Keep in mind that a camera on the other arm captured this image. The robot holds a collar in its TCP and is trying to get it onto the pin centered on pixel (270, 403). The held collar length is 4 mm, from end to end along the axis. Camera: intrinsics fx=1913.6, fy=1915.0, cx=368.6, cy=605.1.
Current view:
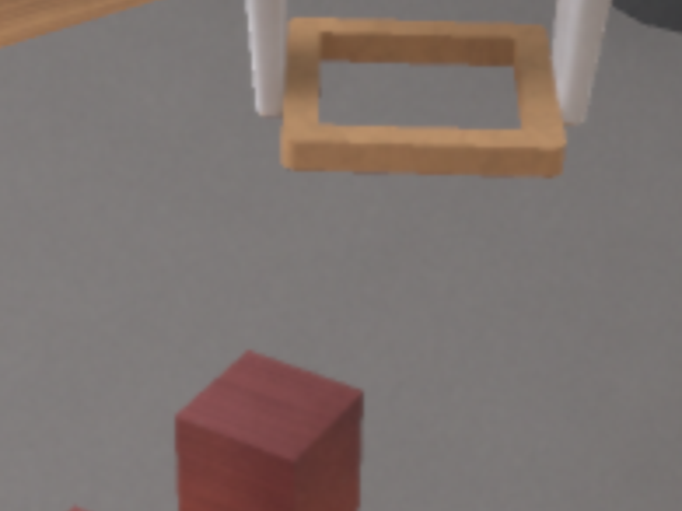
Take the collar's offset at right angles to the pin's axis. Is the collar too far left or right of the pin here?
right
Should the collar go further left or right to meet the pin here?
left
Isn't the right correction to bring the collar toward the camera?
Yes
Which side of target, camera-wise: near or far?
Far.
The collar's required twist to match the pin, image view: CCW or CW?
CW
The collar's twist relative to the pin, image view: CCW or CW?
CCW
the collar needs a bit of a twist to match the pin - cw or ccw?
cw
